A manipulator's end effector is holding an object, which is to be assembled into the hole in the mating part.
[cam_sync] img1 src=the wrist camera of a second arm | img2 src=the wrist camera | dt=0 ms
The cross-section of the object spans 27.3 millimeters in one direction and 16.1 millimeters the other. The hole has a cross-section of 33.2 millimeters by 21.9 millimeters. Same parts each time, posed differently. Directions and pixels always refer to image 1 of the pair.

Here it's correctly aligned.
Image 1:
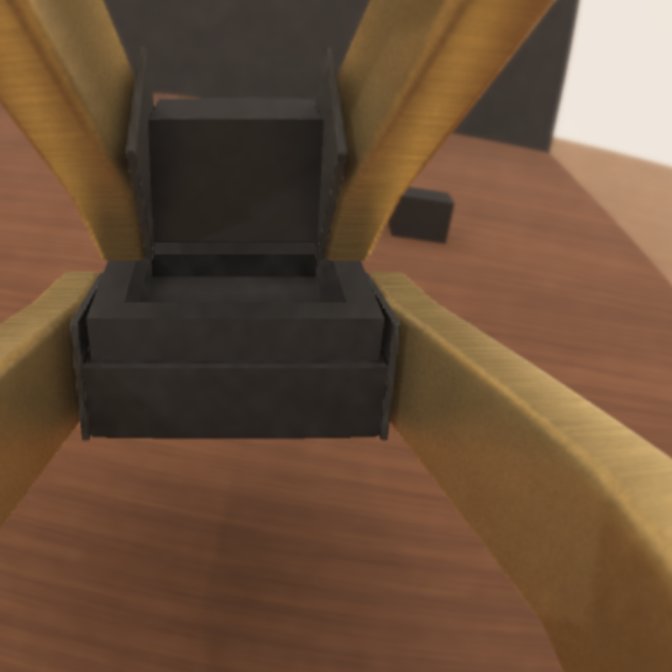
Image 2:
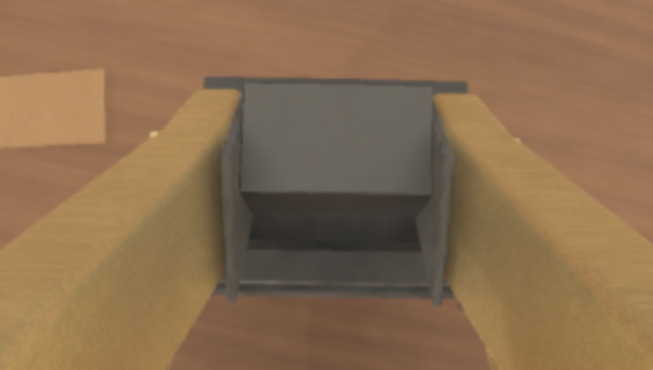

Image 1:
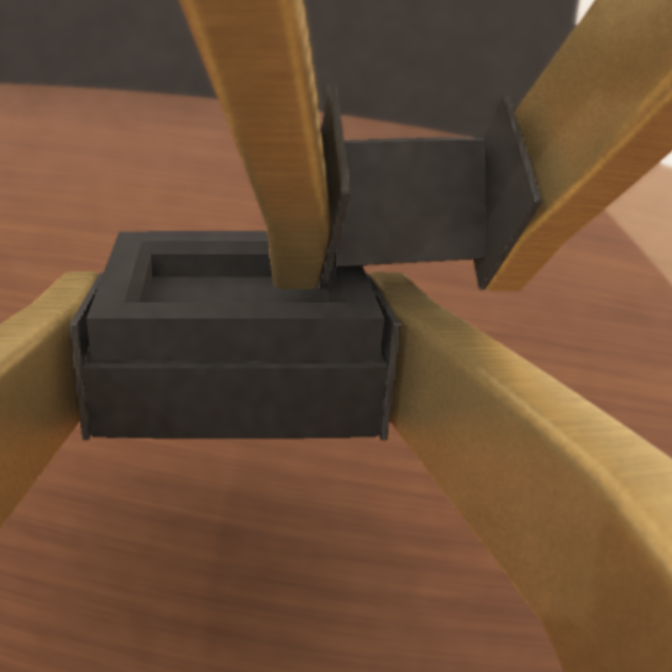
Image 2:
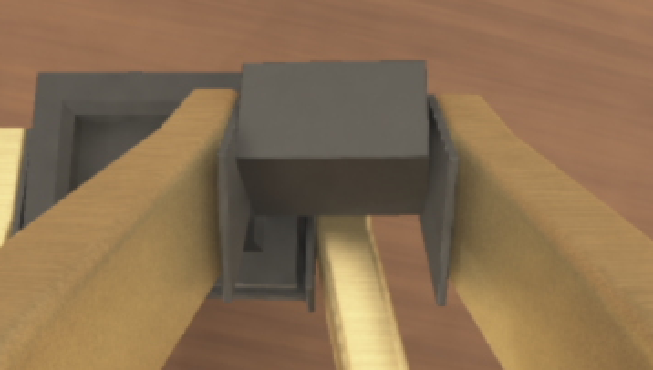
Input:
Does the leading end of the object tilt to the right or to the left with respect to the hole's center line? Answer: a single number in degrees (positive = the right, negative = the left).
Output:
+6
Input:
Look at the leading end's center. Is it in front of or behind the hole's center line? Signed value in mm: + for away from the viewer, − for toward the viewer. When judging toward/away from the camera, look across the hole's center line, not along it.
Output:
+5
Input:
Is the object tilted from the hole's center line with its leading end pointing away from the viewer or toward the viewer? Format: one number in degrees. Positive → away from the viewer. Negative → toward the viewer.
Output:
-13
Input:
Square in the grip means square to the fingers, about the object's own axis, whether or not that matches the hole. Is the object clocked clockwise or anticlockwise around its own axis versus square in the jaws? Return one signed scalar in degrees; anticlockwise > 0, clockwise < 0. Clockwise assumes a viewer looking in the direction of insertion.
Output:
-1
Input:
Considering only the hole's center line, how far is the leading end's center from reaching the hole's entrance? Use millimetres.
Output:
3 mm

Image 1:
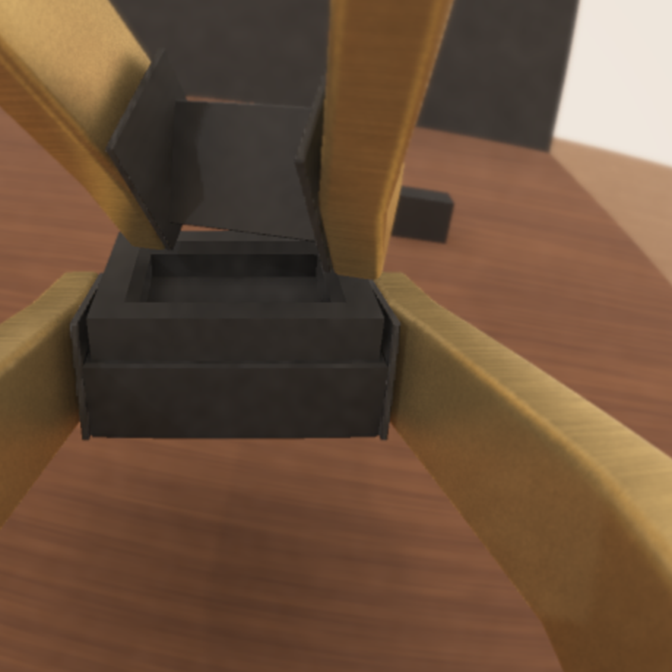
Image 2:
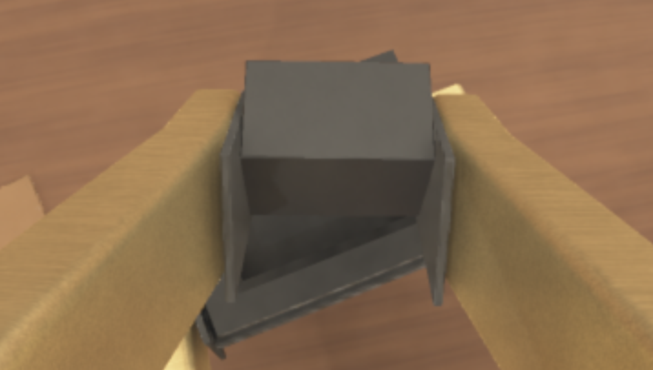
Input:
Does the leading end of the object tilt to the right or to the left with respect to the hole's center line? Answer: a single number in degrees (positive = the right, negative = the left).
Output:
-3
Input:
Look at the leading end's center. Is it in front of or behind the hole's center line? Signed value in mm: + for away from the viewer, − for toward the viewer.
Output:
-1
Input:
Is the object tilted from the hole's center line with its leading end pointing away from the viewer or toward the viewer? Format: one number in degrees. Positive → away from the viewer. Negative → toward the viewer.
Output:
-13
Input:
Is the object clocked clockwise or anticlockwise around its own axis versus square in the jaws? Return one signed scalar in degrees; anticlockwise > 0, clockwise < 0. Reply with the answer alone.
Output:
+1
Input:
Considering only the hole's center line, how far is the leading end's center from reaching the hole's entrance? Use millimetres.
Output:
9 mm

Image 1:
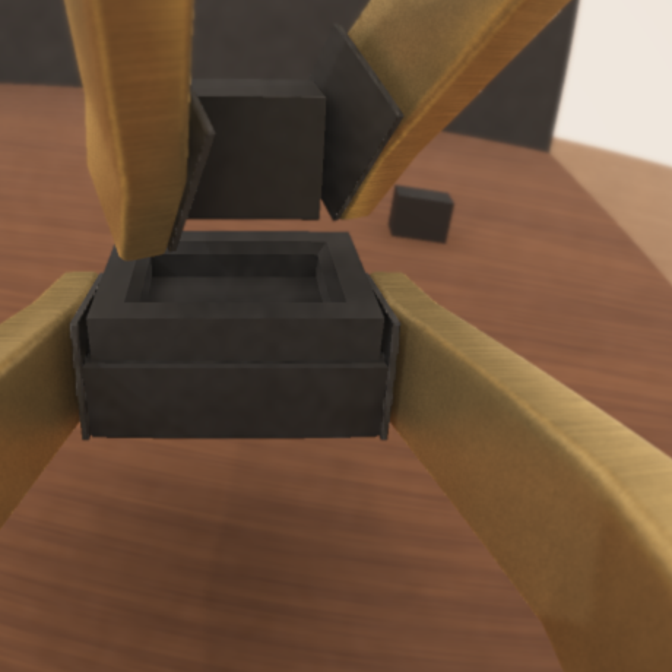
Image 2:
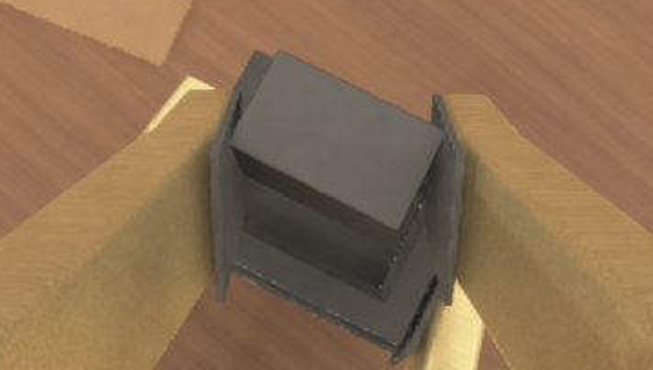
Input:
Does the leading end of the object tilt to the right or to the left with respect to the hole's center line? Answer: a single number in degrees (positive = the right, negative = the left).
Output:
0
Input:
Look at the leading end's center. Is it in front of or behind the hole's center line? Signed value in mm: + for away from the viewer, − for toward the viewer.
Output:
+3
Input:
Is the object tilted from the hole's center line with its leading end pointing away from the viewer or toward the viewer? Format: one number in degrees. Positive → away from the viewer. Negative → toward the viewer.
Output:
0
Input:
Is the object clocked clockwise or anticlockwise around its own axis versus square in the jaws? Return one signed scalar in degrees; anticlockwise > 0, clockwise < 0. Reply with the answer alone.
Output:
-26
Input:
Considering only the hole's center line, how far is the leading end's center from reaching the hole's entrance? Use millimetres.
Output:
12 mm

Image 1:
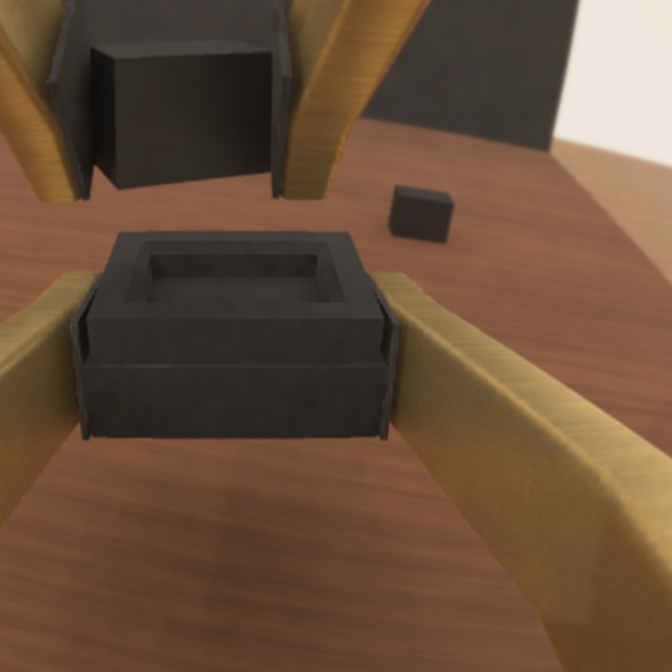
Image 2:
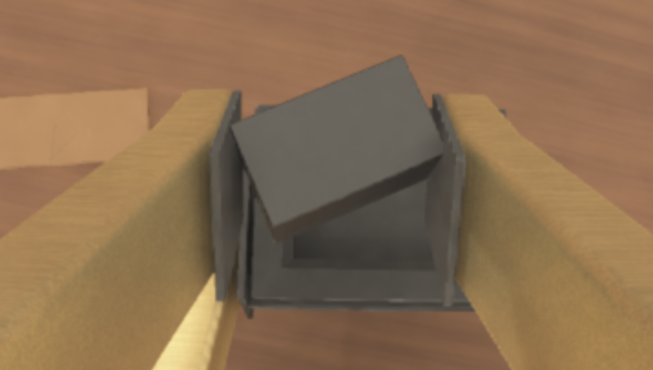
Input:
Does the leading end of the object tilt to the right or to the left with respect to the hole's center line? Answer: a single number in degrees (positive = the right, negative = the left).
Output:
-2
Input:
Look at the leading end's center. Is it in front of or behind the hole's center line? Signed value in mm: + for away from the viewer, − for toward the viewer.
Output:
+3
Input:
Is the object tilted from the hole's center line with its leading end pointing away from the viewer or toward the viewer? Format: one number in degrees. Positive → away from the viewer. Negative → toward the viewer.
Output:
0
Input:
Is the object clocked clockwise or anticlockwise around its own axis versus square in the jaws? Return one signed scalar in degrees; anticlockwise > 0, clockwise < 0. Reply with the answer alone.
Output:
+25
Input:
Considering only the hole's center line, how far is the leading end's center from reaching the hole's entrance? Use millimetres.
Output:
19 mm
